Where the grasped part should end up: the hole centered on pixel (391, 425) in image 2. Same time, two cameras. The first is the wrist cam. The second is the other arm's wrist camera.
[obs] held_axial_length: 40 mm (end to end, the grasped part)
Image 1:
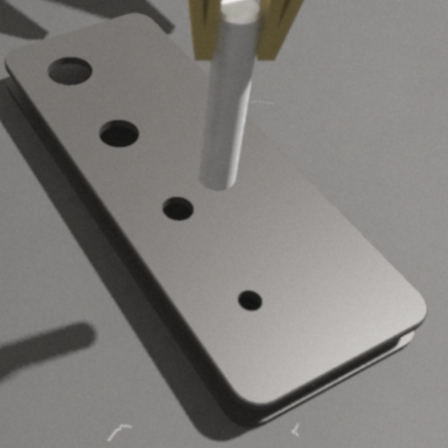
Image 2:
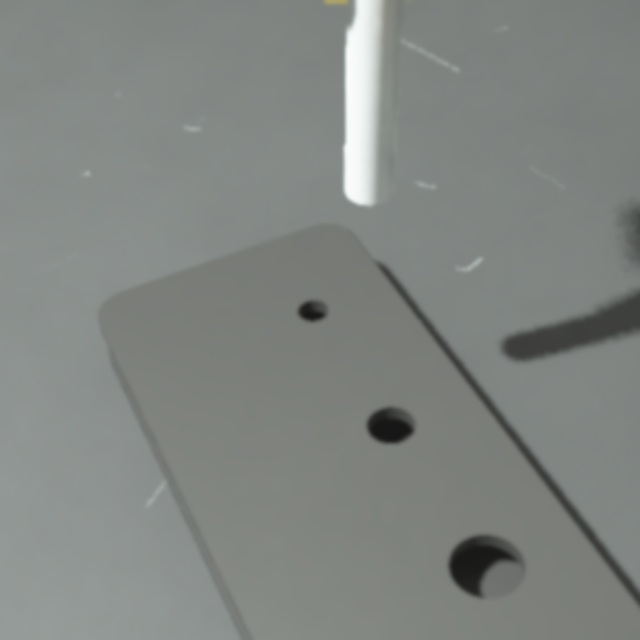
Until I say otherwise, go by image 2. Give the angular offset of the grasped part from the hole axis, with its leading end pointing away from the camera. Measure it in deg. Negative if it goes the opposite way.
0

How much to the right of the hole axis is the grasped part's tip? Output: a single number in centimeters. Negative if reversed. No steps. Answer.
-0.30

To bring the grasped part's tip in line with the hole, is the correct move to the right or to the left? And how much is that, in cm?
right, 0.30 cm

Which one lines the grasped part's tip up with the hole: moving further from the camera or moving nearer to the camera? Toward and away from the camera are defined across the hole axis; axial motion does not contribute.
nearer

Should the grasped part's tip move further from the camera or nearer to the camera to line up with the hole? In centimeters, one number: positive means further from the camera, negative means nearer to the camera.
-1.94

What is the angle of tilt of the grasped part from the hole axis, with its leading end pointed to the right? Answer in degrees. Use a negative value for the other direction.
-2
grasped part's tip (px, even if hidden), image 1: (216, 179)
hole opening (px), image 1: (177, 208)
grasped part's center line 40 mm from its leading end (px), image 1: (239, 8)
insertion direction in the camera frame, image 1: [0.00, 0.65, 0.76]
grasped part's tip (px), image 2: (369, 193)
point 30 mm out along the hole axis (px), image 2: (391, 288)
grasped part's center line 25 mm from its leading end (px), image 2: (374, 37)
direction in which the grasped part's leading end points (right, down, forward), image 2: [0.02, 0.60, 0.80]
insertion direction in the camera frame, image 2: [0.06, 0.60, 0.80]
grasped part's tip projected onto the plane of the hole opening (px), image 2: (372, 342)
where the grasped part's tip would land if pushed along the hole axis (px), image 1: (198, 270)
